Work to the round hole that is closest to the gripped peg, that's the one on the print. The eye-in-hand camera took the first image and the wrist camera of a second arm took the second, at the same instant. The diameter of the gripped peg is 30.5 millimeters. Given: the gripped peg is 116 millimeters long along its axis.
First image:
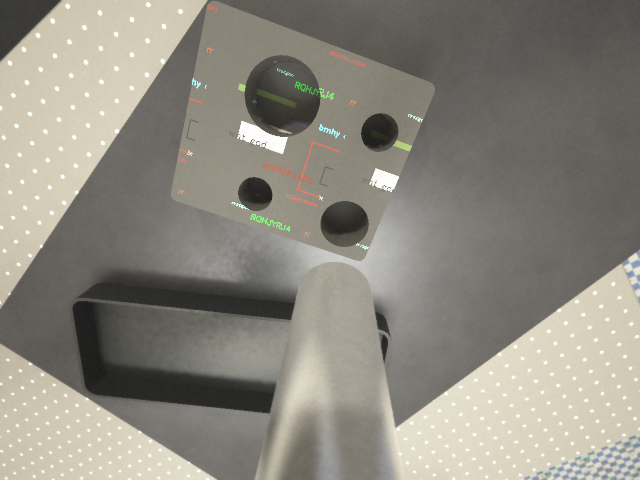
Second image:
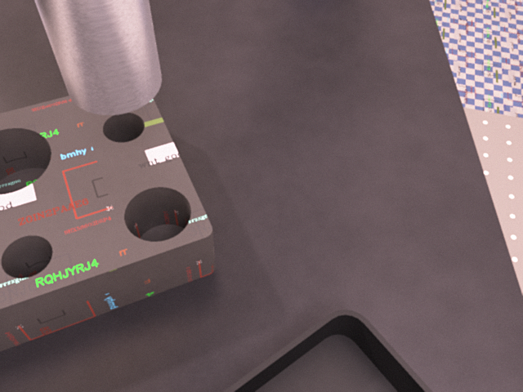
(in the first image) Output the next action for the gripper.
Shift the gripped peg 6.7 mm to the right and 2.7 mm nearer to the camera. Then guide it straight in.

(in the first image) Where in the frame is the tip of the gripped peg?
x=334, y=295

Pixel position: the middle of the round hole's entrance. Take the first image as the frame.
x=344, y=224

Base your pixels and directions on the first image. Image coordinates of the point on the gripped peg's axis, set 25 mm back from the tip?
x=333, y=330

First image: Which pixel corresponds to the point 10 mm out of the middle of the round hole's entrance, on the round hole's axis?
x=344, y=229

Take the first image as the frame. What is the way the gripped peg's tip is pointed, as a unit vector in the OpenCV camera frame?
[0.05, -0.35, 0.94]

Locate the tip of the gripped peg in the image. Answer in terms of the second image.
x=115, y=81

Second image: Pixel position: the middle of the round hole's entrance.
x=157, y=213

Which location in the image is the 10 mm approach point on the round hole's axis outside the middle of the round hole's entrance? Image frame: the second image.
x=155, y=200

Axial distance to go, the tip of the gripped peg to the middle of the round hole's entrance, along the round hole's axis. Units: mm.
86.7 mm

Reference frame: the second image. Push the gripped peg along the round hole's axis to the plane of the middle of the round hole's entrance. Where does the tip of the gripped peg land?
x=150, y=225

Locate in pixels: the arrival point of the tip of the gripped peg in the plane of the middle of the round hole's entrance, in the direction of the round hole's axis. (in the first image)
x=334, y=229

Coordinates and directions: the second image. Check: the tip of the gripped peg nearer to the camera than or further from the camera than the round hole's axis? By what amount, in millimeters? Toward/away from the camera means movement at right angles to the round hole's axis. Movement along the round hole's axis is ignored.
5.6 mm nearer

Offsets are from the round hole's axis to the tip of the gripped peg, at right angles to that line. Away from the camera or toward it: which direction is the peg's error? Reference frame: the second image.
Toward the camera.

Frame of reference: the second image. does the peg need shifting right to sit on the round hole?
yes

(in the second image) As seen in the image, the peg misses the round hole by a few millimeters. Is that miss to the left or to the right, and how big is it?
To the left, 4.6 mm
